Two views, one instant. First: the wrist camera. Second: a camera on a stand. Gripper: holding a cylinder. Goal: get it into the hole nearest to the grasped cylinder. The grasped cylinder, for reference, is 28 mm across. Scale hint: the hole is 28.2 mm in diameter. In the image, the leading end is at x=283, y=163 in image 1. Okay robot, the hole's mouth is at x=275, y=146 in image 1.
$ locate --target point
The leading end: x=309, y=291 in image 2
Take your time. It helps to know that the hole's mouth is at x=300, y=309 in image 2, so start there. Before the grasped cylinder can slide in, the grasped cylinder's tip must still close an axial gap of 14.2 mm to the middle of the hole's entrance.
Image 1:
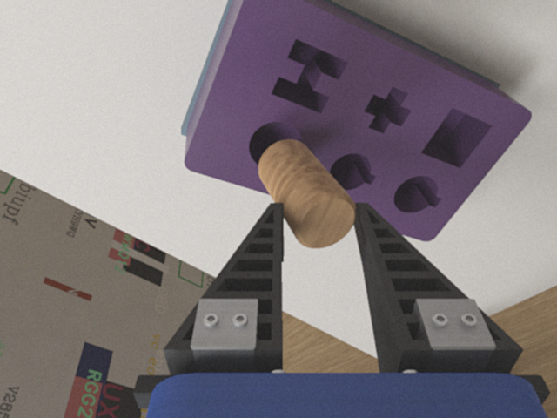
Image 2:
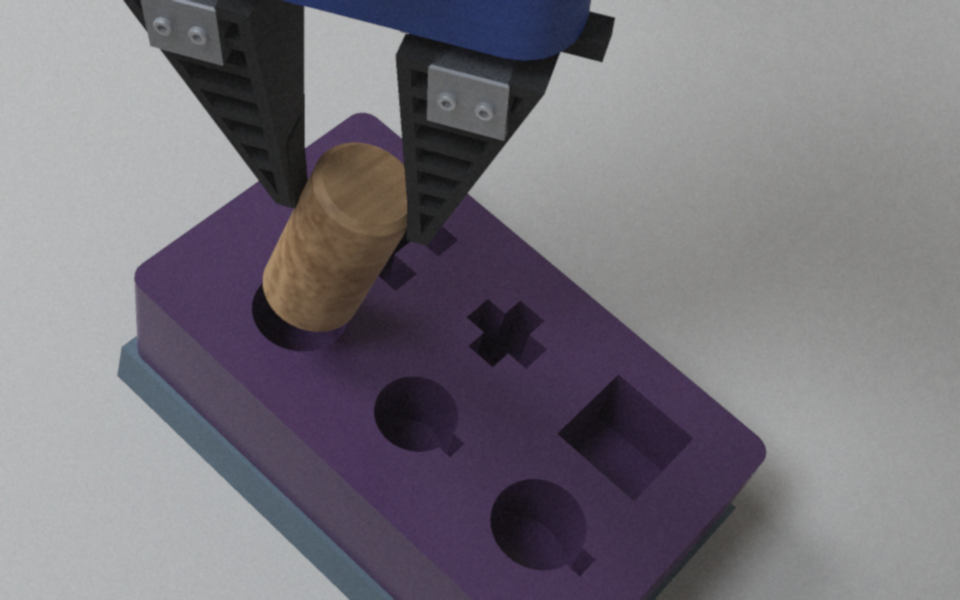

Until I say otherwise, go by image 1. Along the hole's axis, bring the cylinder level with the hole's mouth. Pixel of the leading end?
x=280, y=149

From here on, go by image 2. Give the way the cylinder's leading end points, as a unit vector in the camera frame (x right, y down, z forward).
[-0.36, 0.49, 0.80]

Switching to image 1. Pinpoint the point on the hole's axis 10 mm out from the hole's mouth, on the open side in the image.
x=278, y=156

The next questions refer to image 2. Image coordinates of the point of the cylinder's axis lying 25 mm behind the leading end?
x=335, y=244

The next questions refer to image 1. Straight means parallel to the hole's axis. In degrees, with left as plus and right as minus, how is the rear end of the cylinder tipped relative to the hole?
-11°

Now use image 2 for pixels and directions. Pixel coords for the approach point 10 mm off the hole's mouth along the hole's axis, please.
x=303, y=290

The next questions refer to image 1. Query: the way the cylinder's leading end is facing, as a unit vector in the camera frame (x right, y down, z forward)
[-0.32, -0.53, 0.78]

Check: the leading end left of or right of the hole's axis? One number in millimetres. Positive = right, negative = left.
1.9

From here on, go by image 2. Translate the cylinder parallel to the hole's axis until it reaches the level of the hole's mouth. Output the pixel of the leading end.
x=306, y=318

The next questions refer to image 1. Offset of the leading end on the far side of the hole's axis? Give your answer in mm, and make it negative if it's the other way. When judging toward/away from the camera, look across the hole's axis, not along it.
2.6

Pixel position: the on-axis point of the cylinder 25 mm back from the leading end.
x=301, y=188
